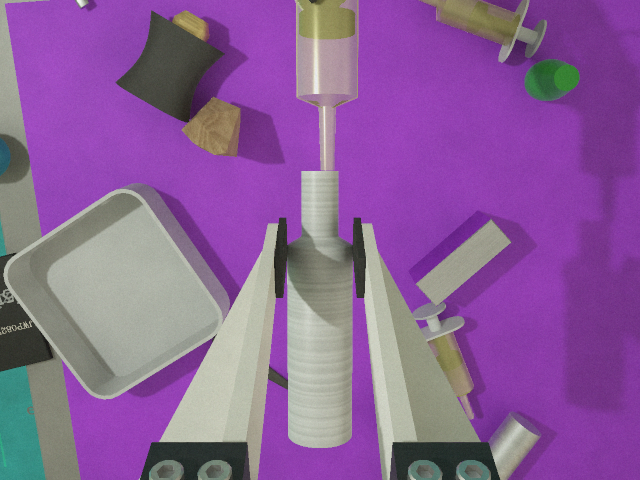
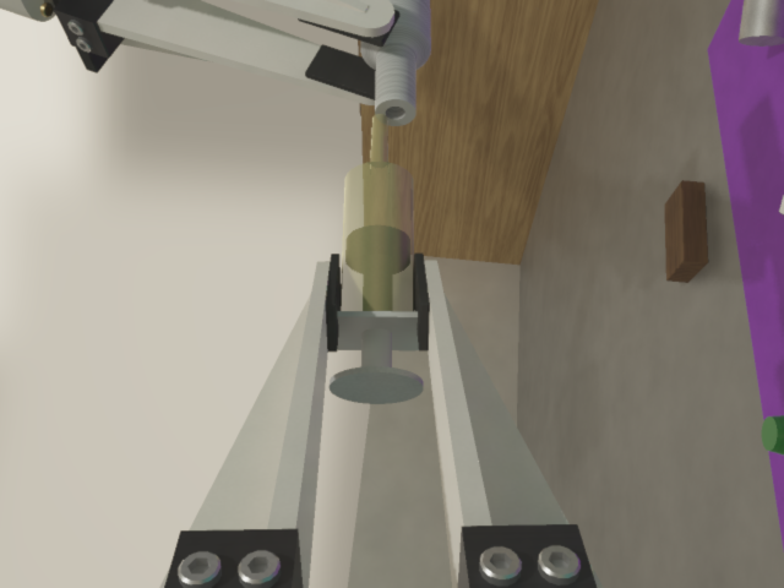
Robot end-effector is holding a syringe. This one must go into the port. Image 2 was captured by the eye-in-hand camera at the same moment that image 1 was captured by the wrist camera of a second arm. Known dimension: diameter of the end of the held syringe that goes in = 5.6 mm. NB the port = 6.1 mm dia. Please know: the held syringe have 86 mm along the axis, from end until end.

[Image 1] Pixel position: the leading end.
(327, 170)

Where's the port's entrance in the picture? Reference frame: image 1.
(320, 170)

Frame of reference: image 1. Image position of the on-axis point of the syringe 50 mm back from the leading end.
(327, 11)

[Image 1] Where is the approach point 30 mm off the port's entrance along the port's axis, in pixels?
(320, 78)

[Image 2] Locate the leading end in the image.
(379, 118)

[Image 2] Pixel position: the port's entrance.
(395, 113)

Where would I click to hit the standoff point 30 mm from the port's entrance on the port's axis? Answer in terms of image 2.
(394, 197)

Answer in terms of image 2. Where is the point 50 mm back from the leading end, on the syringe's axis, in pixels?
(377, 263)

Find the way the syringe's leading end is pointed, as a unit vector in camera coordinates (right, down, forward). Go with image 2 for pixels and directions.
[0.00, -0.89, 0.45]

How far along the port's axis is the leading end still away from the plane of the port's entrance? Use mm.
0.2 mm

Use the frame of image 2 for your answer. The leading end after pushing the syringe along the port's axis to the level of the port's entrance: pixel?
(379, 118)

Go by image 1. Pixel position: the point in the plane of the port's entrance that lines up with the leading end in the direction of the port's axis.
(327, 170)

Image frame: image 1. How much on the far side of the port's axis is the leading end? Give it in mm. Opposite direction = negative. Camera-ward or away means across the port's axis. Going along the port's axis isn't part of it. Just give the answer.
-4.6

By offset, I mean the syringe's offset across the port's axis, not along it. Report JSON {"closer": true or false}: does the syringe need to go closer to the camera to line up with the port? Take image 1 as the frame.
{"closer": false}
